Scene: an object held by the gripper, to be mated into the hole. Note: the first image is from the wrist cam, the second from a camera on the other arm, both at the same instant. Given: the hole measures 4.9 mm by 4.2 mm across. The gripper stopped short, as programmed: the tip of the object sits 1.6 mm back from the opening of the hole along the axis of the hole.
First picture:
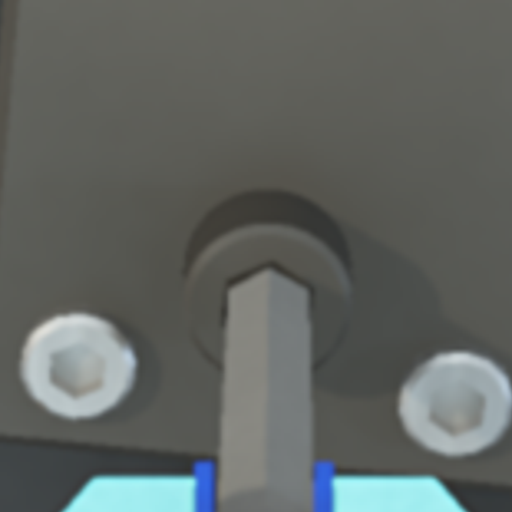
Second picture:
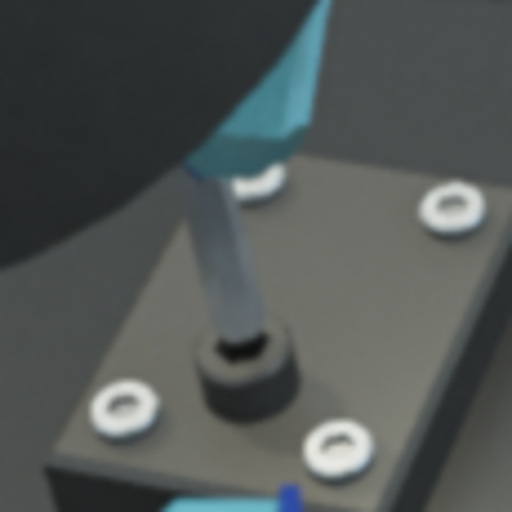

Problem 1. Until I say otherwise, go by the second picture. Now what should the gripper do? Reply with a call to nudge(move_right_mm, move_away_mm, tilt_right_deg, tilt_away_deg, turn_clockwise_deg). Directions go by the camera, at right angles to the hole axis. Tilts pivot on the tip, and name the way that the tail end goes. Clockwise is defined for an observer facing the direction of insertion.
nudge(-0.3, -0.4, 0, 0, 6)
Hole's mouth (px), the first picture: (267,307)
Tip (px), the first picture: (268,309)
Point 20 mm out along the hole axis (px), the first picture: (268,481)
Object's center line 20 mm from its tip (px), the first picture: (266,488)
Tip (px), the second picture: (240,326)
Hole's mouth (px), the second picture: (241,343)
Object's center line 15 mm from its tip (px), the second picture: (209,198)
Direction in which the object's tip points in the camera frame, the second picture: [0.08, 0.75, 0.66]
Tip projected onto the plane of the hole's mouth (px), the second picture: (244,339)
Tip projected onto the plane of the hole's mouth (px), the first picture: (268,297)
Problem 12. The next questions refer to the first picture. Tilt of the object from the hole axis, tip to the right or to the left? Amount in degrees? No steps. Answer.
0°
